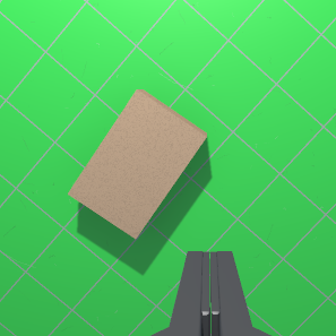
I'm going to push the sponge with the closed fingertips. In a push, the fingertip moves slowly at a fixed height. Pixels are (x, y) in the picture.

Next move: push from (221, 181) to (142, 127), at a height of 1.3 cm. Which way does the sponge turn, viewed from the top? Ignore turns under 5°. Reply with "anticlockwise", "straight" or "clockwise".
anticlockwise
